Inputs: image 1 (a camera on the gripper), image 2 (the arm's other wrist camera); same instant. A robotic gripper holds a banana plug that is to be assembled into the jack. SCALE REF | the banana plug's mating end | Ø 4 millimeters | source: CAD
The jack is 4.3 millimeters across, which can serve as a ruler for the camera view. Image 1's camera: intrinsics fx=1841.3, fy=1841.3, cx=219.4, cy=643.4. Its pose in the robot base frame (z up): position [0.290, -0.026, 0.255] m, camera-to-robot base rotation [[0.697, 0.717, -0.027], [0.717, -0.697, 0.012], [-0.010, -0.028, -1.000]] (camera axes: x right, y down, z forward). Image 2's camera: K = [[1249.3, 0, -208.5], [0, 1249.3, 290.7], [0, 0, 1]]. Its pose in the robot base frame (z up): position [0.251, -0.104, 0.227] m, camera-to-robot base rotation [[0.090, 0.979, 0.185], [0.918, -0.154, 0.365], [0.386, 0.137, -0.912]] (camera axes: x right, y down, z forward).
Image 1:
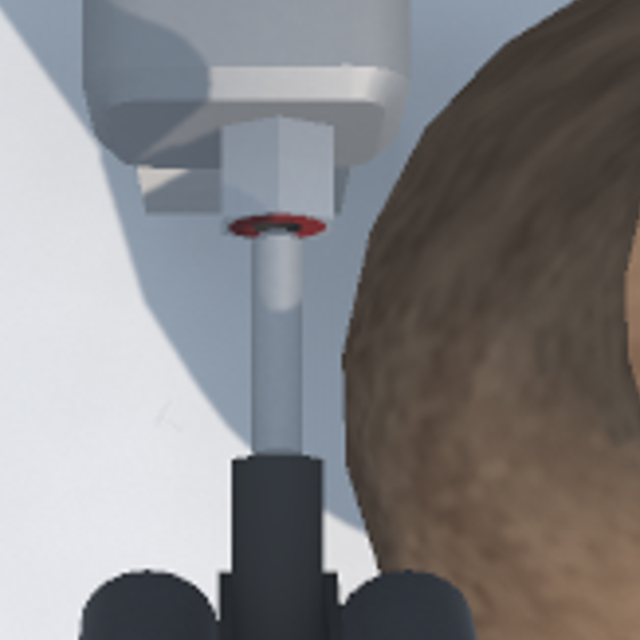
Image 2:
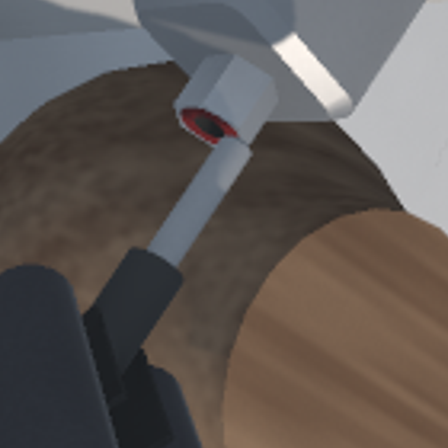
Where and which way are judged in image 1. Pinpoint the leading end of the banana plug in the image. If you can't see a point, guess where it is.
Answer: (277, 234)
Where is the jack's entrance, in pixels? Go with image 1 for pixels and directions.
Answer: (276, 227)
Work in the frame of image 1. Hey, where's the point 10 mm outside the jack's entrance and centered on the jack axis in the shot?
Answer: (277, 347)
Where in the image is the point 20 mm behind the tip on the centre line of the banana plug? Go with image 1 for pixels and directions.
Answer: (277, 486)
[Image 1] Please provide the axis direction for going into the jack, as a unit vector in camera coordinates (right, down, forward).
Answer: [0.00, -1.00, 0.03]
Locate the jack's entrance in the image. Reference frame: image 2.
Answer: (209, 127)
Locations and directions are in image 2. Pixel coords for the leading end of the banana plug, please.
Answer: (238, 143)
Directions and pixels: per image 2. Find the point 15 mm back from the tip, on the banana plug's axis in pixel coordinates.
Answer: (170, 244)
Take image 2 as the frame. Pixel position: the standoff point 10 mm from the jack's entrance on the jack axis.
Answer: (166, 191)
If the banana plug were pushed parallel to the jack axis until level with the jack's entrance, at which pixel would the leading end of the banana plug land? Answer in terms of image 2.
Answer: (248, 127)
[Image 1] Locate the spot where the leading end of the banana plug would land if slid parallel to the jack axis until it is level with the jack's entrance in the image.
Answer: (277, 205)
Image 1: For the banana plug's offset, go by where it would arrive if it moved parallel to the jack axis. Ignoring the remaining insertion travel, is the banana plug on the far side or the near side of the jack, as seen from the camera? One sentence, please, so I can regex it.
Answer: It is on the near side.
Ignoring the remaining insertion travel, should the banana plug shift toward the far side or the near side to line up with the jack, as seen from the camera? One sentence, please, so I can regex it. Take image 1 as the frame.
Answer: It should shift toward the far side.
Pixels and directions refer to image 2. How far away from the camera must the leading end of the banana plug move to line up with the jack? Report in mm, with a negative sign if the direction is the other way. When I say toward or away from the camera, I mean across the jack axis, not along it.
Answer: 5.7
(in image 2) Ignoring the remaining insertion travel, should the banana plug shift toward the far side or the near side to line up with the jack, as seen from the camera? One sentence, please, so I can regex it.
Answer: It should shift toward the far side.
